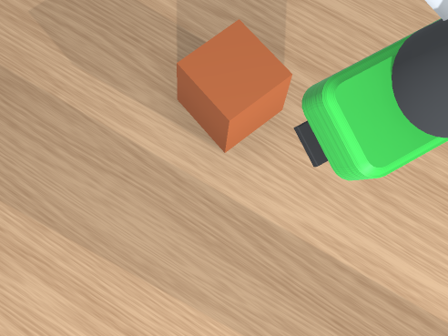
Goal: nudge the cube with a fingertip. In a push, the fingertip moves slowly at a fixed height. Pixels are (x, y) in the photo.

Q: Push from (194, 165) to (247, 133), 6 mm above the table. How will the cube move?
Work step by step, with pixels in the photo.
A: In the photo, it goes mostly right.
The center of mass is at (231, 87). Projected to the push's height, it's at (230, 101).
The push's line passes below the center of mass.
Pushing right, below the center of mass, turns it counterclockwise.
Answer: It slides, and turns counterclockwise by about 30° (seen from above).
